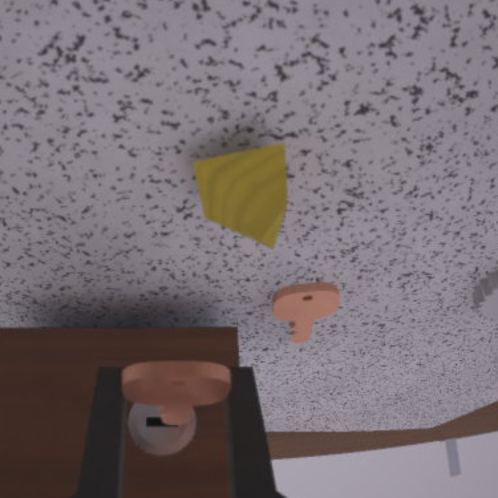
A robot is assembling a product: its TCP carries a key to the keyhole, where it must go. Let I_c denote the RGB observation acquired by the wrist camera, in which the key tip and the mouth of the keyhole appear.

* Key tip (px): (174, 421)
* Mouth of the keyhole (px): (162, 421)
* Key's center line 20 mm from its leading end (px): (174, 404)
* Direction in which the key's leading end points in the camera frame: [0.00, 0.52, 0.86]
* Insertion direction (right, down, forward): [0.03, 0.52, 0.86]

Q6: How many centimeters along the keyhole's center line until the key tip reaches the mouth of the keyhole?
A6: Can't tell exactly from nearly end-on: about 0.00 to 0.80 cm. A side view would help.
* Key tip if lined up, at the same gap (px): (161, 420)
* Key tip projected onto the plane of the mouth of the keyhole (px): (174, 422)
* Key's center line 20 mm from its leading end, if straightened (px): (172, 404)

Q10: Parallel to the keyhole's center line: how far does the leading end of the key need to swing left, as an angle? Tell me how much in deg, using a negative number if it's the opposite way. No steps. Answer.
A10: -2

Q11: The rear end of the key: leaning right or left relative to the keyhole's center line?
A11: Right

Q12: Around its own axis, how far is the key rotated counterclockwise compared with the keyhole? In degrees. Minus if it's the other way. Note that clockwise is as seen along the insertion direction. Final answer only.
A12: 0

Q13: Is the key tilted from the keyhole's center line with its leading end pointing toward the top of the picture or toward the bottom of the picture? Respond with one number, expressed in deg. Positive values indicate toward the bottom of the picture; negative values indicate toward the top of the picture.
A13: 0
